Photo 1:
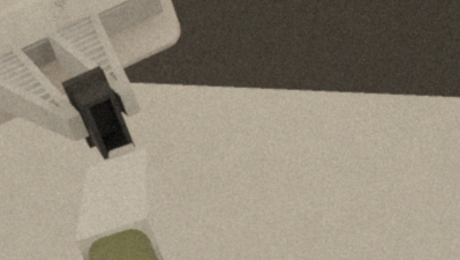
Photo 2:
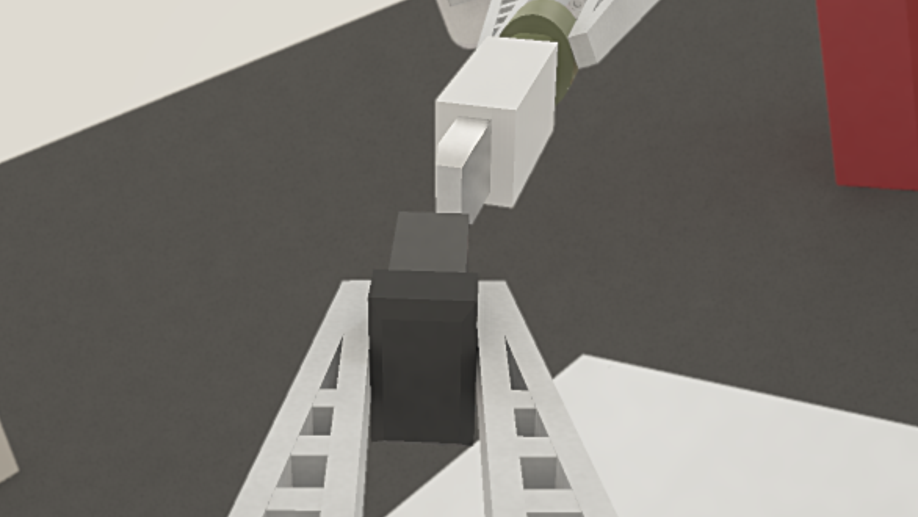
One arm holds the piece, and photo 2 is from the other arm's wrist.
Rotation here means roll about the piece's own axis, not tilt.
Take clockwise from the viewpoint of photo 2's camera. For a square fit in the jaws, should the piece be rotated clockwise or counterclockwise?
counterclockwise

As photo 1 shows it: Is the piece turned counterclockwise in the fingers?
yes

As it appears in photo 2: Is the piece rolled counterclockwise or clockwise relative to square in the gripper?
clockwise

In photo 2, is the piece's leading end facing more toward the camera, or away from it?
toward

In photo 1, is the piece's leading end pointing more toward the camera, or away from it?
away

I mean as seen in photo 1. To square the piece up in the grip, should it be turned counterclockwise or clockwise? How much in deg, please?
clockwise, 21.8°
